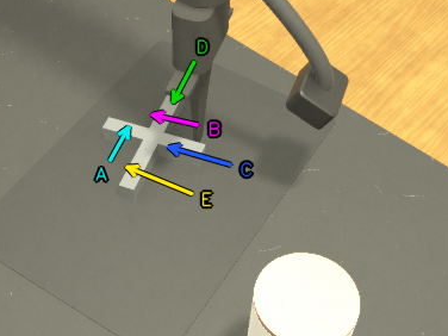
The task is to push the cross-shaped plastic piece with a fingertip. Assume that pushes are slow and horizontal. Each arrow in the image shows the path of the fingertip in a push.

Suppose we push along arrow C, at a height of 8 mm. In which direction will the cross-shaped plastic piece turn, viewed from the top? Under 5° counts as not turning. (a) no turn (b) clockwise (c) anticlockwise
a
